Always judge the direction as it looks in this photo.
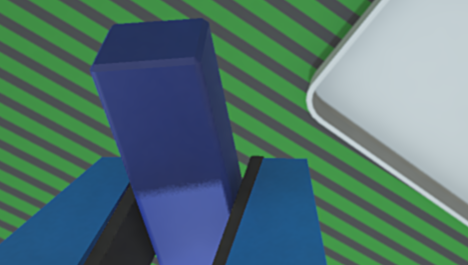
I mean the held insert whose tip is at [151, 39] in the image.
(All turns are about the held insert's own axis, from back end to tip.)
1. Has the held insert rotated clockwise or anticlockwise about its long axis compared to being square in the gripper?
Anticlockwise
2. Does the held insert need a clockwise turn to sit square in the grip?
Yes
